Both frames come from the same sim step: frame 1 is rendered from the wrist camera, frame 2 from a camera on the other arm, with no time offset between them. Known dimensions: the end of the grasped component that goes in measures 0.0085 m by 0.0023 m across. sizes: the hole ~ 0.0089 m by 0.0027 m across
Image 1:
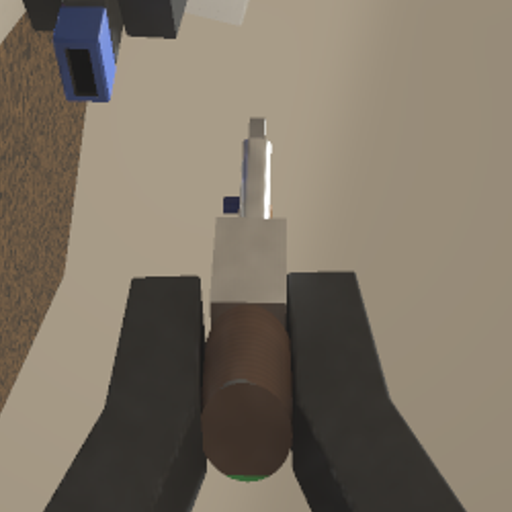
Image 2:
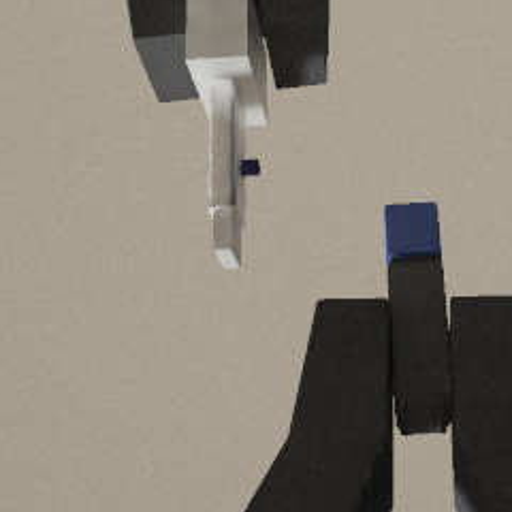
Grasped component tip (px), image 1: (257, 138)
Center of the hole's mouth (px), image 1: (81, 73)
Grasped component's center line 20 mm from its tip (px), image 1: (253, 246)
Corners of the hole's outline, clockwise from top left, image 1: (67, 50), (86, 50), (95, 95), (76, 94)
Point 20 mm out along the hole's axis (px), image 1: (57, 190)
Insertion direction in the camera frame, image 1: [0.05, -0.76, 0.65]
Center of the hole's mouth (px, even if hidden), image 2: (410, 225)
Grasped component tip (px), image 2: (227, 259)
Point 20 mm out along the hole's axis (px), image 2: (400, 90)
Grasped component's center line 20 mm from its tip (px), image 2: (228, 123)
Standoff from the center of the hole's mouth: 2.0 mm
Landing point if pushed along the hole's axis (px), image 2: (226, 273)
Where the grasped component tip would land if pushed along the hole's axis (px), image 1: (258, 127)
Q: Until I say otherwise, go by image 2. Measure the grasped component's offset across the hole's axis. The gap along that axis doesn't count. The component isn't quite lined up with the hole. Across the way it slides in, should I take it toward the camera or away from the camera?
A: toward
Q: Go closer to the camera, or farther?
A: Closer.
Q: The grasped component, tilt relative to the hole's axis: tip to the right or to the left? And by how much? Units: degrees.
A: 1° right
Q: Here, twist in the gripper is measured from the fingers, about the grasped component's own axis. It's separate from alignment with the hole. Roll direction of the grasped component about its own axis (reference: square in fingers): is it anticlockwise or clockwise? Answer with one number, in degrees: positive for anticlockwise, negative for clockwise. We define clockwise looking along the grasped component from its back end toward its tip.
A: 0
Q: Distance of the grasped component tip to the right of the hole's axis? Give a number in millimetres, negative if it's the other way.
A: -23.4
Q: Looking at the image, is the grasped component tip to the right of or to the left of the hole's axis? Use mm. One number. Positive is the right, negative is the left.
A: -23.4
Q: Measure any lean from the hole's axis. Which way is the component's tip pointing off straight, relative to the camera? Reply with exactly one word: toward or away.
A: away
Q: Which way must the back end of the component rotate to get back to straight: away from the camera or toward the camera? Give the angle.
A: Away from the camera, 6°
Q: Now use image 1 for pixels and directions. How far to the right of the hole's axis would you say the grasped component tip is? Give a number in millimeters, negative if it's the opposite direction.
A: 25.6
